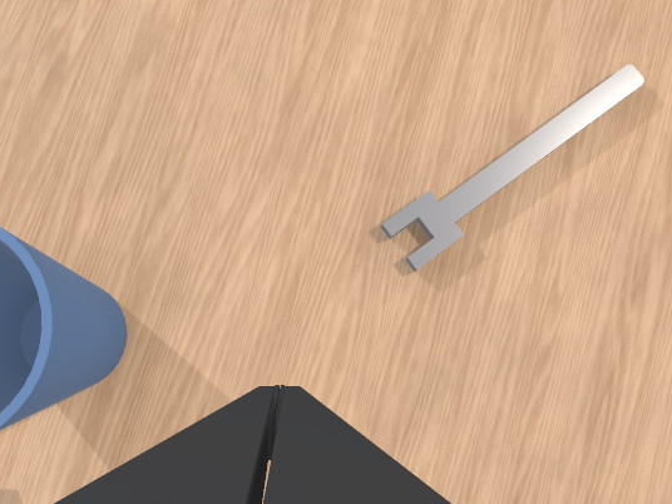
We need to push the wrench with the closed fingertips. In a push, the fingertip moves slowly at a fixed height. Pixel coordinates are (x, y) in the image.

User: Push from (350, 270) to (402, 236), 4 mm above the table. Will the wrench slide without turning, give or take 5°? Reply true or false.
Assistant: true
